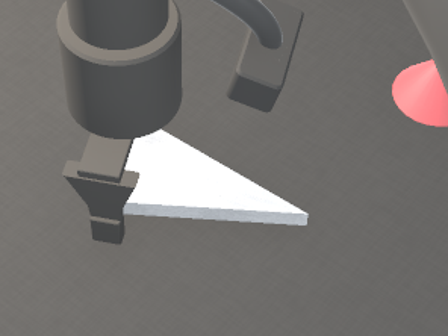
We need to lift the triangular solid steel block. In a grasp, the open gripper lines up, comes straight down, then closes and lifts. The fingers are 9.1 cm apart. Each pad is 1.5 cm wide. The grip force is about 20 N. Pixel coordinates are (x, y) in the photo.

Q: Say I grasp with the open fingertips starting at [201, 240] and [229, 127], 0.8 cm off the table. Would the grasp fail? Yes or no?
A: No
